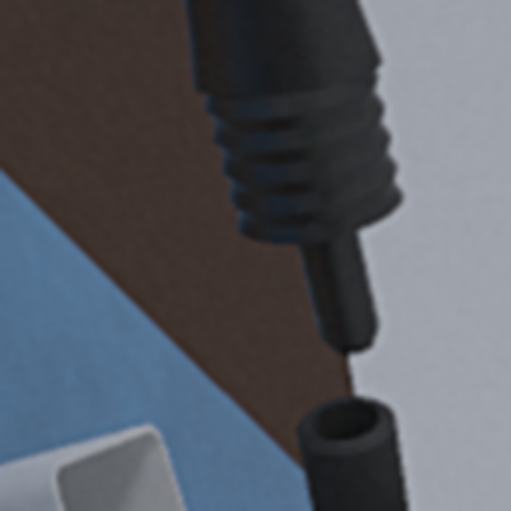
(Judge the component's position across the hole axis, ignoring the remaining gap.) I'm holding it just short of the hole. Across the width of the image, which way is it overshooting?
To the right.
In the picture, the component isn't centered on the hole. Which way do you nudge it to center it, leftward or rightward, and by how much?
Leftward, 2 mm
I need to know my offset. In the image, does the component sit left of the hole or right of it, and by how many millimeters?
Right of it, 2 mm
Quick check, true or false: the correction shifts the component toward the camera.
True
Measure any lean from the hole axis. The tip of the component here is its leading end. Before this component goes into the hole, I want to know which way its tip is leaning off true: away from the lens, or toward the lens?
Toward the lens
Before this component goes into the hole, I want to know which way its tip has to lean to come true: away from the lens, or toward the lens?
Away from the lens
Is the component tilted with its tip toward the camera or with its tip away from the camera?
It's tilted 5° with its tip toward the camera.
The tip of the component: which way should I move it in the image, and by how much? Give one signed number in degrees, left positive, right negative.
4°
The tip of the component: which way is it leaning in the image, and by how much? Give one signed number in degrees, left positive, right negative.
-4°
